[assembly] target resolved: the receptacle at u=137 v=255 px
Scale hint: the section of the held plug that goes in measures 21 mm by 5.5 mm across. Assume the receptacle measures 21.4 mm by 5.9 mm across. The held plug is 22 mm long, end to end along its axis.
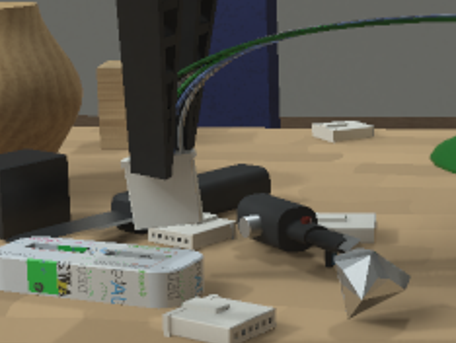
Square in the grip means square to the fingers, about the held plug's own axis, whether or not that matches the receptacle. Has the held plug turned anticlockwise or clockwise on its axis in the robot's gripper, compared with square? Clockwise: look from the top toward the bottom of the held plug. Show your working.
Across its bottom, its midline runs from [136, 227] to [202, 220]
Square in the fingers, that would run from [140, 225] to [199, 223]
So it's rolled about 16° anticlockwise
So: Anticlockwise
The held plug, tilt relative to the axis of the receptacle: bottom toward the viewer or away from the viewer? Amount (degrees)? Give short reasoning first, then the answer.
If it were straight, the held plug would be seen about 77° from end-on
It's seen about 77° from end-on
Its top leans 77 - 77 = 0°
So: 0°
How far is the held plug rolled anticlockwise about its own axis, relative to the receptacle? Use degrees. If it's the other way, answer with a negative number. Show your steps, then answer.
Across its bottom, its midline runs from [136, 227] to [202, 220]
Matched to the receptacle, that would run from [140, 225] to [200, 223]
So it's rolled about 15° anticlockwise
So: 15
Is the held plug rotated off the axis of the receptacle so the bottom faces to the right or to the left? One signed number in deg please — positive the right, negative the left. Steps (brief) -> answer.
Bottom at [169, 224]
10 mm back along its center line: [164, 192]
If it were straight, that would be at [168, 192]
The difference has a component of 4.0 px to the left
At about 3.27 px/mm, that's 4.0 / 3.27 = 1.2 mm
Its top leans asin(1.2 / 10) = 7° that way, so its bottom points to the right
So: 7
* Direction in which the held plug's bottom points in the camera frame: [0.17, 0.97, 0.16]
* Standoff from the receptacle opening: 6.2 mm
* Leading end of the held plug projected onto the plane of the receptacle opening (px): [170, 244]
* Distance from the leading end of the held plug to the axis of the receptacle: 15.4 mm
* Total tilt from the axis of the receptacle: 7°
